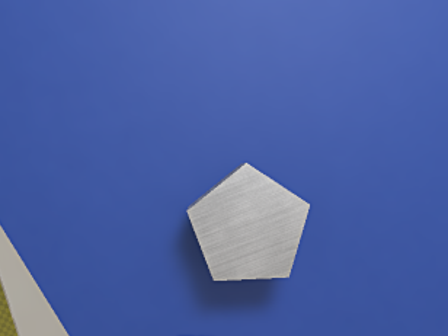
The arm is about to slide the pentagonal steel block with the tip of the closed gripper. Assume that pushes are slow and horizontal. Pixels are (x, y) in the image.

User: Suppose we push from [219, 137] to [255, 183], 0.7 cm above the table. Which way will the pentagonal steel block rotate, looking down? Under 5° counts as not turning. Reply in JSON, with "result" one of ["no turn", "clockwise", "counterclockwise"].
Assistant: {"result": "clockwise"}
